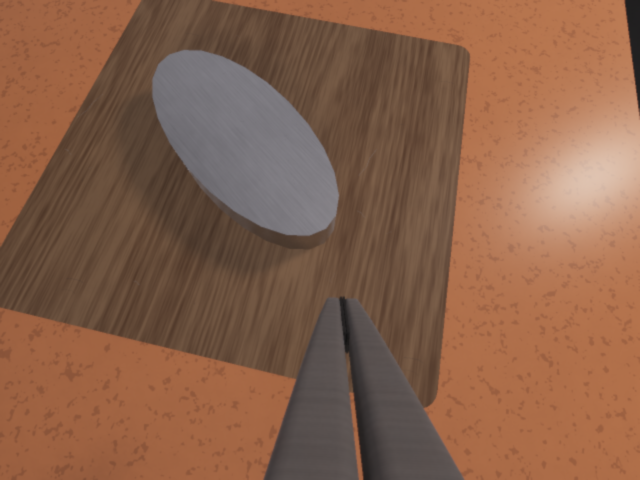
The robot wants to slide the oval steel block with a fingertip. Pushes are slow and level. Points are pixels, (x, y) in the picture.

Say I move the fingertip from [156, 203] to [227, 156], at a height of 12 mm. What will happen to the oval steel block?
It slides along with almost no turn.
